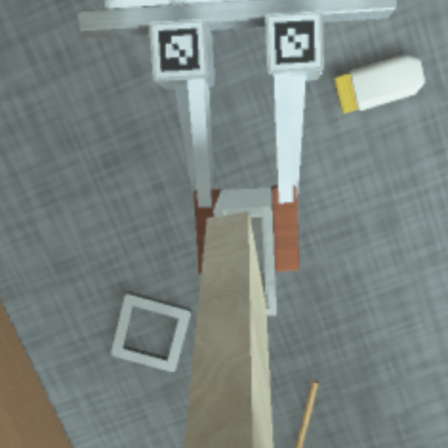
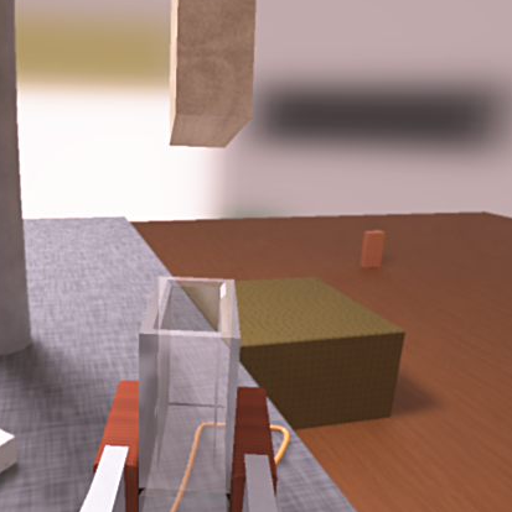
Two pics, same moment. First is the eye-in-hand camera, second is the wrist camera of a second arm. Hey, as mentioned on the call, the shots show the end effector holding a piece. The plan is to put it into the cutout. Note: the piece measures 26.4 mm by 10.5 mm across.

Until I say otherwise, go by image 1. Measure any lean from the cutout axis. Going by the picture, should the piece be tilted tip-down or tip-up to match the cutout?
tip-down
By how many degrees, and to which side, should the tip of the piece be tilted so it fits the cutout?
2° to the right
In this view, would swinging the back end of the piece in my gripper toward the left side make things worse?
No
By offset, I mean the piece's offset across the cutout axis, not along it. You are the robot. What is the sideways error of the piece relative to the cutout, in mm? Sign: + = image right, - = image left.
-1.5 mm
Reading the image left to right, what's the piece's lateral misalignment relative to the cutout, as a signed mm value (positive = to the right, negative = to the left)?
-1.5 mm
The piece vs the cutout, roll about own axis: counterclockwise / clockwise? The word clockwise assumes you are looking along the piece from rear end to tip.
counterclockwise
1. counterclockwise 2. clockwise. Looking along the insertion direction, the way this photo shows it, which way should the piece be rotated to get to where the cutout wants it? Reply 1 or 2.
2
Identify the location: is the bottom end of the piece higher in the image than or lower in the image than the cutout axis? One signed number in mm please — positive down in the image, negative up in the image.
-7.6
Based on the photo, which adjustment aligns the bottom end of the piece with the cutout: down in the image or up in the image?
down
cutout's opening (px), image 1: (245, 263)
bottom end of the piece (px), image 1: (237, 262)
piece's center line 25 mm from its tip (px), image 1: (236, 308)
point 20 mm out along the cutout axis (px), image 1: (244, 279)
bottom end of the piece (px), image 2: (204, 133)
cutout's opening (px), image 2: (193, 302)
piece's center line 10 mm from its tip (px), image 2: (205, 69)
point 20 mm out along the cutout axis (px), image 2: (197, 200)
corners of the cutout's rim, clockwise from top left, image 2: (171, 281), (220, 283), (221, 330), (158, 327)
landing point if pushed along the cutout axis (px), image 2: (197, 317)
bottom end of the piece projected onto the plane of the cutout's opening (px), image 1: (241, 238)
